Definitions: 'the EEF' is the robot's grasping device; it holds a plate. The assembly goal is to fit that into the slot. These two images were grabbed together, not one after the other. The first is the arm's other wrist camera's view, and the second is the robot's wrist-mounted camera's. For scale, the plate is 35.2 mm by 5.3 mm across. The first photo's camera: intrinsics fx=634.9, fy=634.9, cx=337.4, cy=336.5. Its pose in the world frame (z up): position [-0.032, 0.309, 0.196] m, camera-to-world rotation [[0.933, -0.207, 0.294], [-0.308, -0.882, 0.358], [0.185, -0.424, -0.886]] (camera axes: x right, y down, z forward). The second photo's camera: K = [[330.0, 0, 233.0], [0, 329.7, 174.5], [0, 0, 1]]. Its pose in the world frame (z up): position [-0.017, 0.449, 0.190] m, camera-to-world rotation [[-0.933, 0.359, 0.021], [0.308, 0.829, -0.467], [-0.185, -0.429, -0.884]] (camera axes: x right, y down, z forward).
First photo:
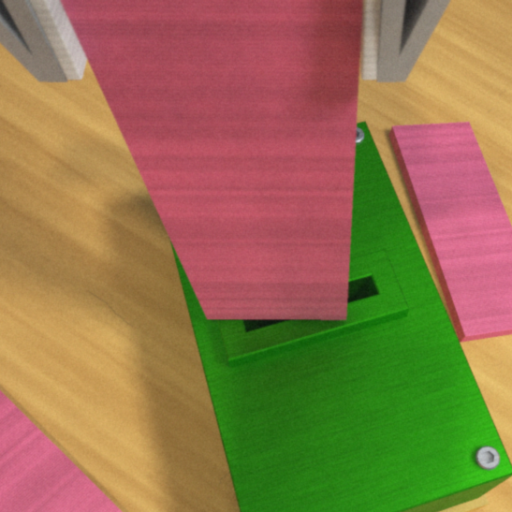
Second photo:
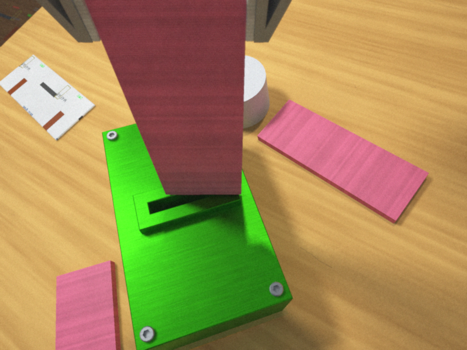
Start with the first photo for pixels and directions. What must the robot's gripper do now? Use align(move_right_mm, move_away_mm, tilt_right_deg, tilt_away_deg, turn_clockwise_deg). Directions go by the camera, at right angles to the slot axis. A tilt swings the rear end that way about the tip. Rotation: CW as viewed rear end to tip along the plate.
align(8.6, 2.0, 1, 1, -18)
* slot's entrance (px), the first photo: (309, 302)
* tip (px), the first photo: (277, 309)
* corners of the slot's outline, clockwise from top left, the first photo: (240, 311), (371, 274), (378, 293), (246, 331)
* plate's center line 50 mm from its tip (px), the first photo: (255, 197)
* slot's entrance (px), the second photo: (186, 197)
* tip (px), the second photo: (203, 189)
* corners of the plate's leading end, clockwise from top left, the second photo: (167, 184), (241, 184), (241, 194), (165, 194)
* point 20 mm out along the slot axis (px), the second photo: (179, 176)
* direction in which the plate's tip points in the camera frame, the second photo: [0.01, 0.50, 0.87]
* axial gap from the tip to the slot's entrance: 2 mm
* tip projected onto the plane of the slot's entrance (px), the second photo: (204, 191)
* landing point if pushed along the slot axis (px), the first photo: (277, 312)
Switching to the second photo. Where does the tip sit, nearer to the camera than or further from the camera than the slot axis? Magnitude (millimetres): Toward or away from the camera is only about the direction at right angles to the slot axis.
further, 1 mm
